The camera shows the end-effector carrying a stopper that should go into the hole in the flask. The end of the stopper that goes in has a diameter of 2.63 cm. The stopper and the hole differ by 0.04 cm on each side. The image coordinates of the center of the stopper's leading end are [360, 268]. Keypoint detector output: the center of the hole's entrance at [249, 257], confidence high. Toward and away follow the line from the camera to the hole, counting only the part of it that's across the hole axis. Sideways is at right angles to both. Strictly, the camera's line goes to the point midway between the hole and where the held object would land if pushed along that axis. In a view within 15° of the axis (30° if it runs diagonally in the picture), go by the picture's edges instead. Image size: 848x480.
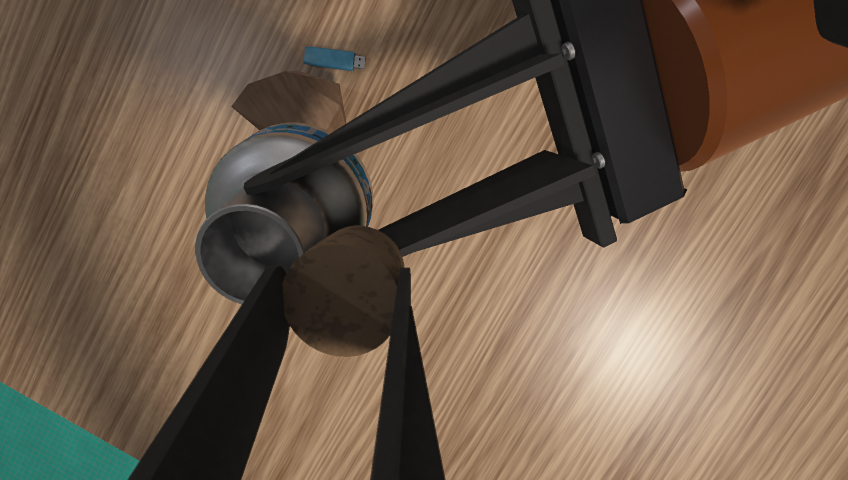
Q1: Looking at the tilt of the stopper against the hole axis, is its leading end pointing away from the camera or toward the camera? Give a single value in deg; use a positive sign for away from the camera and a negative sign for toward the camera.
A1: 3

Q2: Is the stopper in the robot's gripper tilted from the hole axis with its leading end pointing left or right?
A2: right

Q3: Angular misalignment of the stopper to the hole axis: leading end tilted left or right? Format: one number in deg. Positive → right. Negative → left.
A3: 5
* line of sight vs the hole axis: 31°
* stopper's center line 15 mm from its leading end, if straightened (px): [351, 294]
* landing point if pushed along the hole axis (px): [361, 266]
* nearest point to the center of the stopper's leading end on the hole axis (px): [248, 259]
